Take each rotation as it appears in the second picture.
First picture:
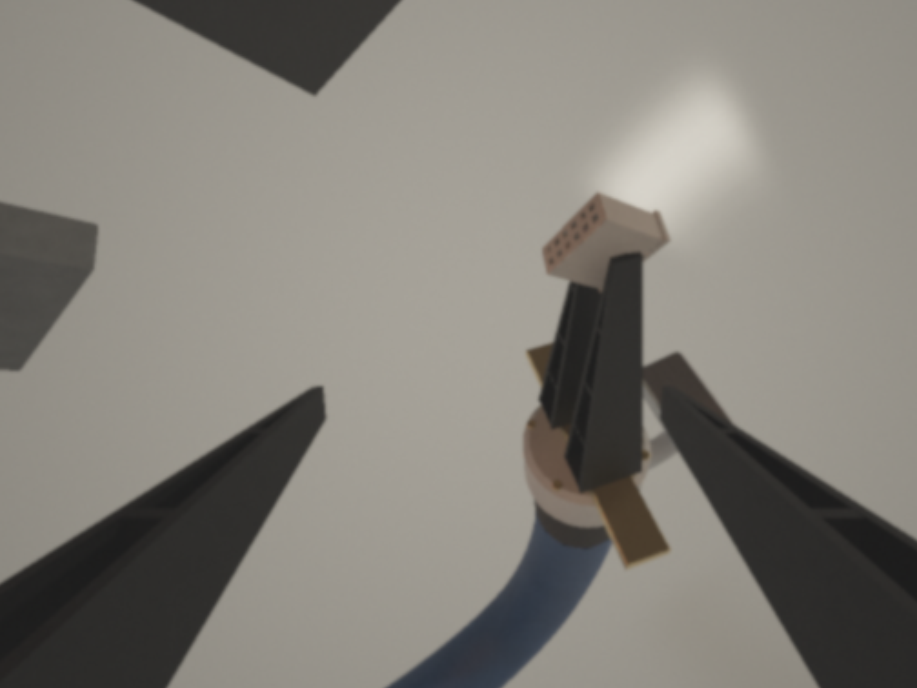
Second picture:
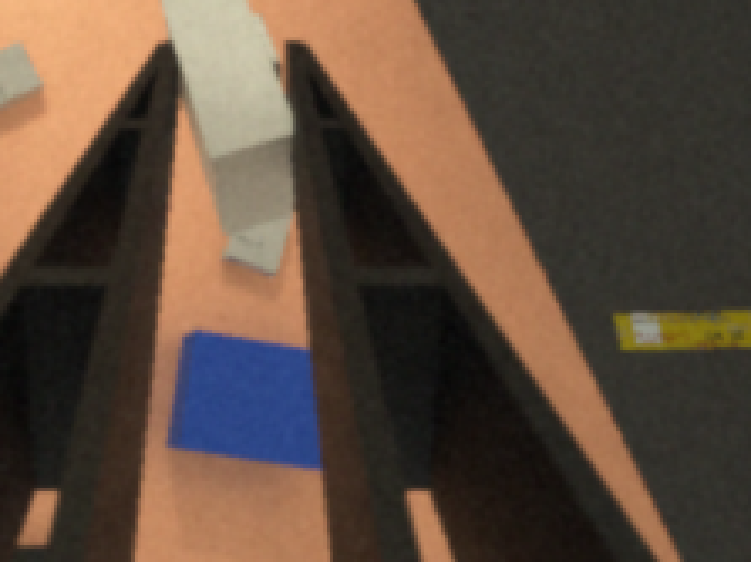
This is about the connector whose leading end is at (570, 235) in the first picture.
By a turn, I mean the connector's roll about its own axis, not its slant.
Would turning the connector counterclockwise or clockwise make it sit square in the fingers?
Clockwise
